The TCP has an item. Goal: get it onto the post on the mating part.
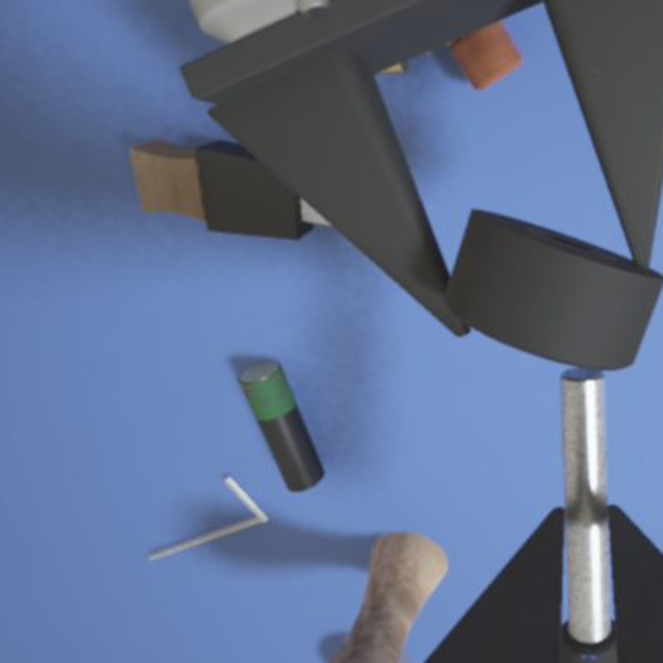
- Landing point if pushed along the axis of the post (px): x=541, y=371
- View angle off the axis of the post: 74.4 deg
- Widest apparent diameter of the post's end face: 39 px
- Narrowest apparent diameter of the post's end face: 11 px
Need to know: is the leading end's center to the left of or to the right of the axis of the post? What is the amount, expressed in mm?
8 mm left
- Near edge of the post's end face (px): x=582, y=377
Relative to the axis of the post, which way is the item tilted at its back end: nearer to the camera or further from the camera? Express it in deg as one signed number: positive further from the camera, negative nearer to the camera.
-2.2
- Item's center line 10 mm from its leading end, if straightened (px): x=537, y=277
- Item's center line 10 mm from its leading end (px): x=557, y=280
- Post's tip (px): x=582, y=372
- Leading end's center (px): x=539, y=329
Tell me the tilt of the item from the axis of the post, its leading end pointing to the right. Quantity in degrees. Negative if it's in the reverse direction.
-20.9
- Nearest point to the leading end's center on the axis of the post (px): x=580, y=330
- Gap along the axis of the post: 8 mm
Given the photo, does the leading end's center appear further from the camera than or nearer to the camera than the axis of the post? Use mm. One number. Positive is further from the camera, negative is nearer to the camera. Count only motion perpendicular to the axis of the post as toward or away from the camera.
2
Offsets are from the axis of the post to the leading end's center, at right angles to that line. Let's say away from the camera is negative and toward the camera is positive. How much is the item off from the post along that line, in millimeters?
-2 mm
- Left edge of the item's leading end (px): x=444, y=298
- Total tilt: 21.1 deg
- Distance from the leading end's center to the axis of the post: 8 mm
